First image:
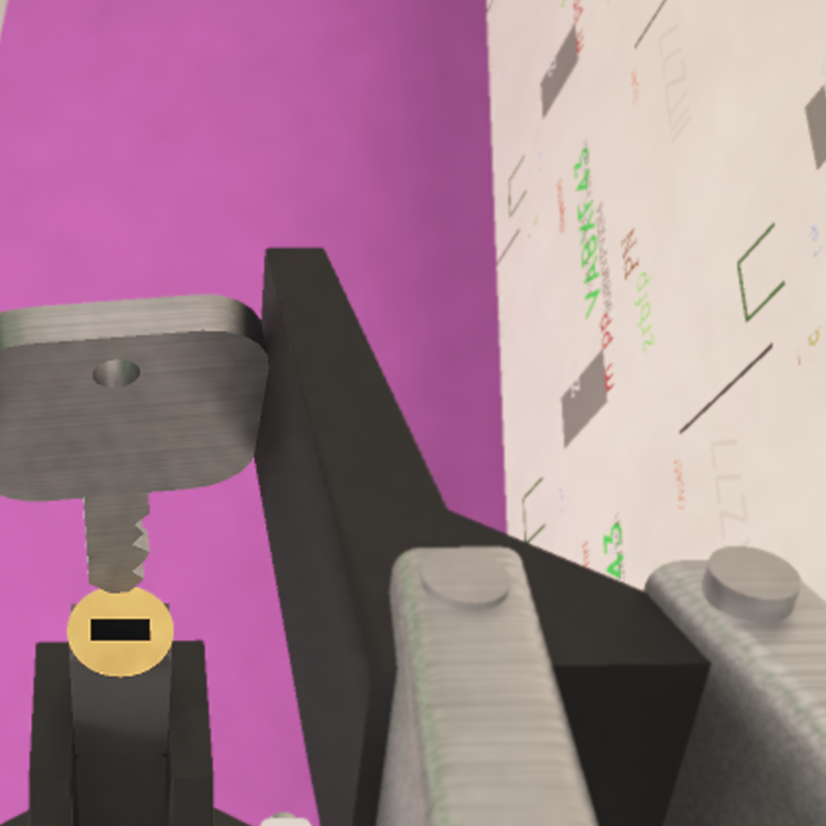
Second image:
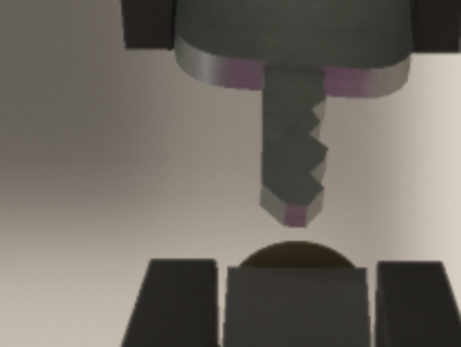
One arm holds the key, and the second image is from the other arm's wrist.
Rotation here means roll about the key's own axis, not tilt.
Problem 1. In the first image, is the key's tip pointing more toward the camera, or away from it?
Away
